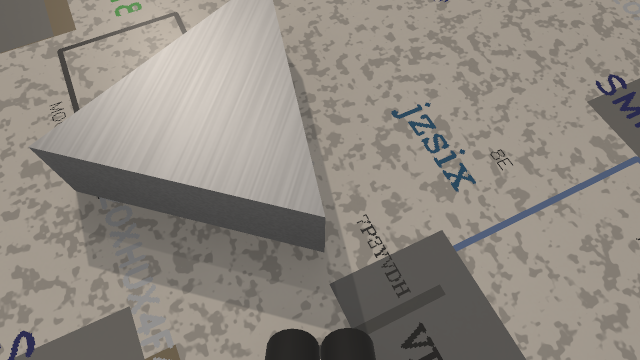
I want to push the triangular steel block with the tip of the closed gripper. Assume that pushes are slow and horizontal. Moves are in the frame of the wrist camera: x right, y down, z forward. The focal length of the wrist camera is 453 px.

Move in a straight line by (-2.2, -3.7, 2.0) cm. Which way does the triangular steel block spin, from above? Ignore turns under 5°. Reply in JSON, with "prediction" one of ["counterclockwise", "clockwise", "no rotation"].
{"prediction": "counterclockwise"}
